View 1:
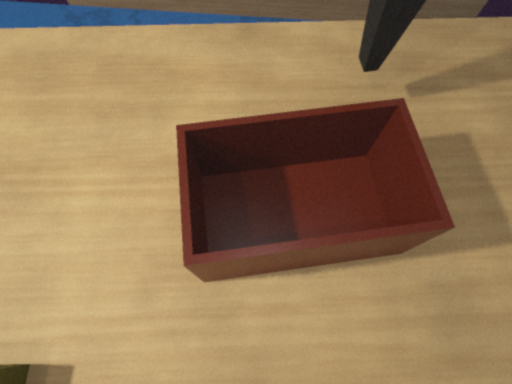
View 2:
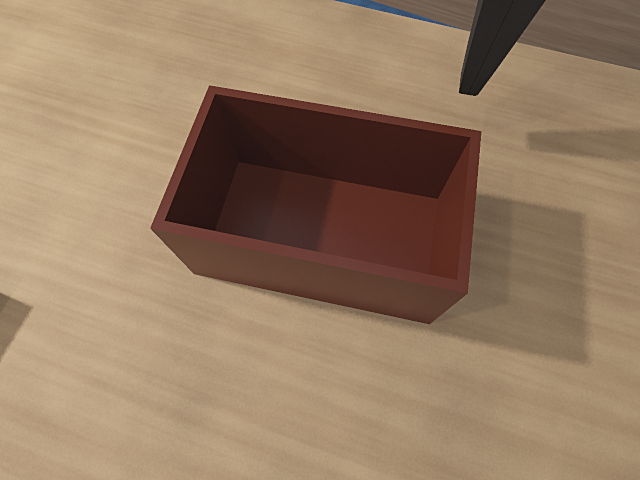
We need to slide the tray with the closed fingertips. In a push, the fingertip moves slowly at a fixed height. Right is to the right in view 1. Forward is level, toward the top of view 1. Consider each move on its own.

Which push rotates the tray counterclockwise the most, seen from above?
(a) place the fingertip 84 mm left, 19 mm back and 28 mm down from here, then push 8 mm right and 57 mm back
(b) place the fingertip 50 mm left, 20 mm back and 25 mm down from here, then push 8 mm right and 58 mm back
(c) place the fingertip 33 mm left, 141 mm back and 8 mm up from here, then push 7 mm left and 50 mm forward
(a)
